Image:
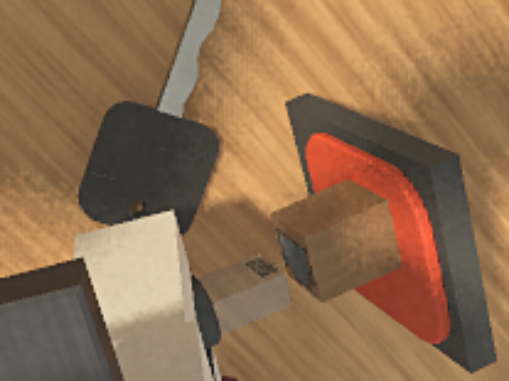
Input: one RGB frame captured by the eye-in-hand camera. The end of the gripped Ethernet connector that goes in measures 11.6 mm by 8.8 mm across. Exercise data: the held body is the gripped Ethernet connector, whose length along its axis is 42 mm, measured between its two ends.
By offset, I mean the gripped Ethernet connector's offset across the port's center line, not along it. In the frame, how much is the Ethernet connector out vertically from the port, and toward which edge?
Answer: 2.0 mm, toward the bottom edge

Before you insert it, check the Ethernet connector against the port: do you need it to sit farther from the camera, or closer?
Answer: Farther
